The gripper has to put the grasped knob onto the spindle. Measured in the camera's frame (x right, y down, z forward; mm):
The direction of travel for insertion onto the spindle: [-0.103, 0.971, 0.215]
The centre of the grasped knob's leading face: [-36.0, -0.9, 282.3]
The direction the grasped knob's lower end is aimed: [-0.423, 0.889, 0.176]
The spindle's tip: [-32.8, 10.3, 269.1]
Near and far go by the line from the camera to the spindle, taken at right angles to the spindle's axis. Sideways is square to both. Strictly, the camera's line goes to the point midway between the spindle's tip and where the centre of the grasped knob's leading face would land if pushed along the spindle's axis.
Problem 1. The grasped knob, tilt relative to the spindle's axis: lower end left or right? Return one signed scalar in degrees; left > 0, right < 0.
+19
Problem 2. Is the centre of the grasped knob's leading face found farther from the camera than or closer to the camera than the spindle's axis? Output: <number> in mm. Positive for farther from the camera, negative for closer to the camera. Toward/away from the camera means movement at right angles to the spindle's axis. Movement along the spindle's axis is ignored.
+15.6
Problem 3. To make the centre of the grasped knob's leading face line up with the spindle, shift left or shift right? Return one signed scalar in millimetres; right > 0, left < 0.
+2.4
